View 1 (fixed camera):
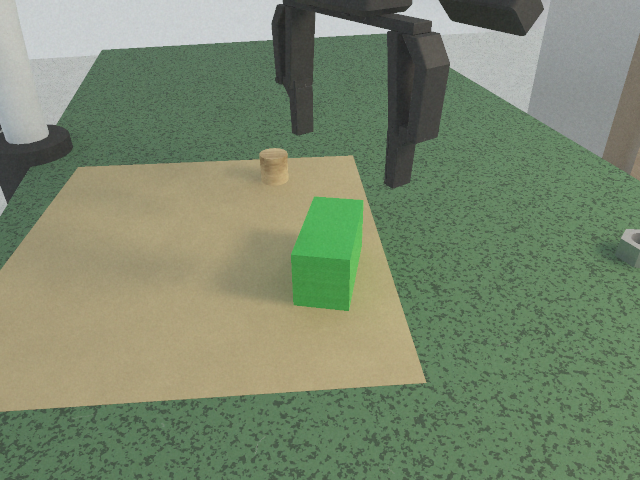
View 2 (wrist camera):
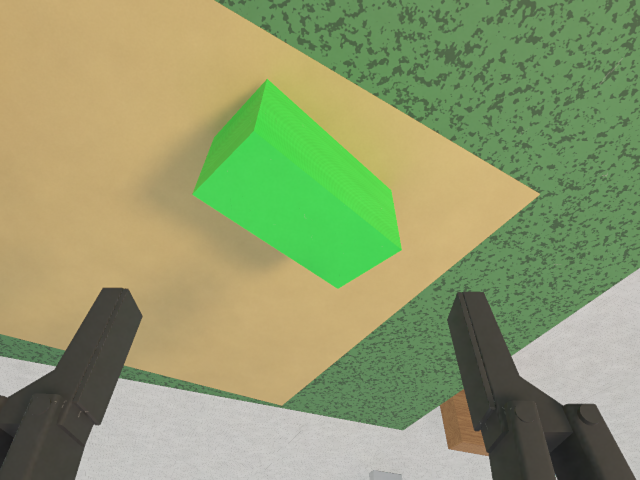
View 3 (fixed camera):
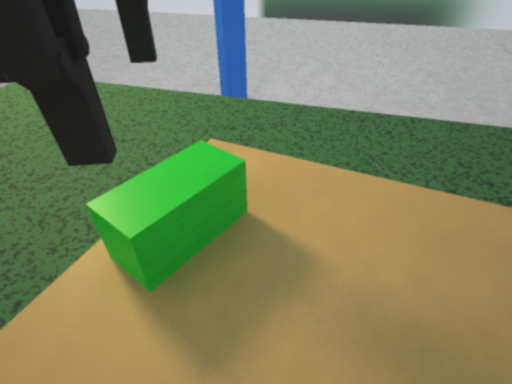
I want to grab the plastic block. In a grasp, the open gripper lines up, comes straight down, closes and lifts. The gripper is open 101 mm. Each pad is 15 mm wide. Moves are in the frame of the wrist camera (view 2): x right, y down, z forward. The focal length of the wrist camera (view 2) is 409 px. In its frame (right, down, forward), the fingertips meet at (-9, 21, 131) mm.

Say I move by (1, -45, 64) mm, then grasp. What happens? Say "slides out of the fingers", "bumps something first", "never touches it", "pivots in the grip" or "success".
success
